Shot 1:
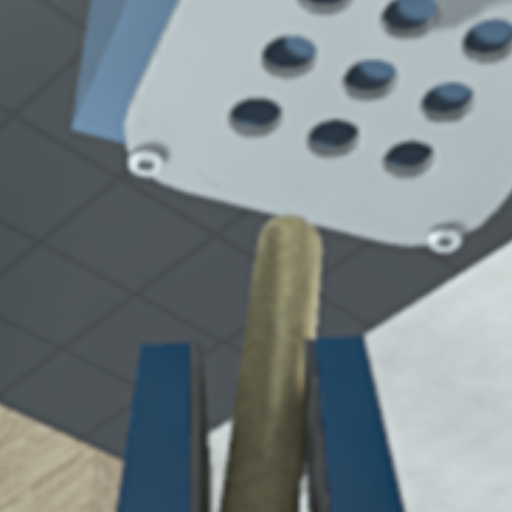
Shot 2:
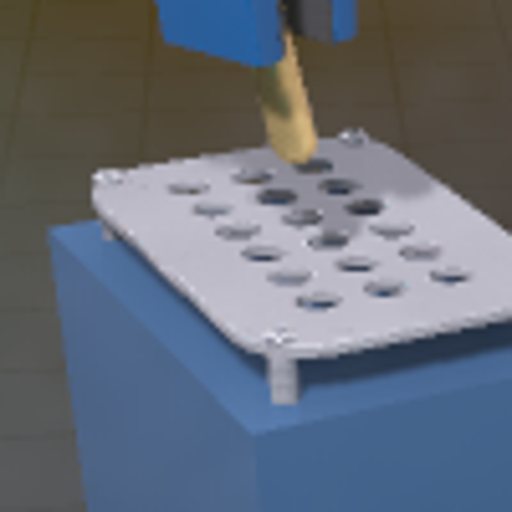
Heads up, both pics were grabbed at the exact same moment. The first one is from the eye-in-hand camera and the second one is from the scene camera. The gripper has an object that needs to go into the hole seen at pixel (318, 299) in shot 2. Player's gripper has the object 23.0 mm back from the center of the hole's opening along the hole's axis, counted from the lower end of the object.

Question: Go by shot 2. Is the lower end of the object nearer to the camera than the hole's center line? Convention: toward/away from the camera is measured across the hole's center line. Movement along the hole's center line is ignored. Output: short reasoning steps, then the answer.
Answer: Shot 2: leading end at (299, 162), hole at (318, 299)
Shot 1: leading end at (292, 223), hole at (256, 118)
Let g be the gap along the axis, d the offset away from shot 2's camera, and s the offset to the right in shot 2
s ≈ -1.3 mm
In shot 2 it looks 23.8 mm out along the axis: 0.92 g + 0.38 d = 23.8
In shot 1 it looks 12.8 mm out along the axis: 0.72 g - 0.48 d + 0.49 s = 12.8
Solving: g = 23.1 mm, d = 6.7 mm
=> No
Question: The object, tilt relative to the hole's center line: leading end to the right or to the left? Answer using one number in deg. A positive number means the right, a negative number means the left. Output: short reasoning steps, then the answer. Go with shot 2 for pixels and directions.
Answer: Leading end at (299, 162)
10 mm back along its center line: (285, 109)
If it were straight, that would be at (294, 106)
The difference has a component of 9.2 px to the left
At about 5.93 px/mm, that's 9.2 / 5.93 = 1.6 mm
Its rear end leans asin(1.6 / 10) = 9° that way, so its leading end points to the right
=> 9
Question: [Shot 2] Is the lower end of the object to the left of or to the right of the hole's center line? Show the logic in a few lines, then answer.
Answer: Leading end at (299, 162), hole at (318, 299)
Gap along the axis ≈ 23.0 mm
Pushed straight in, it lands at (310, 285)
Its miss has a component of 7.3 px to the left
Scale that way ≈ 5.74 px/mm
Offset = 7.3 / 5.74 = 1.3 mm
=> Left
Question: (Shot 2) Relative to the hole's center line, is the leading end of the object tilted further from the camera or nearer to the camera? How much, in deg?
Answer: 4 degrees further
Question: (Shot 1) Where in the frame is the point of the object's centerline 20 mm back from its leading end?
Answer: (275, 370)
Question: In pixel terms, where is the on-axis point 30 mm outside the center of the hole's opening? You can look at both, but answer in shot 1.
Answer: (266, 302)
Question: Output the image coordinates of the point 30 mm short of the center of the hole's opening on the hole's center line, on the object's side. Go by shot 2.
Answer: (304, 136)
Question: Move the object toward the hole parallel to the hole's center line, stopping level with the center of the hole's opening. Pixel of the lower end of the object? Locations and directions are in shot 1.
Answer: (281, 89)
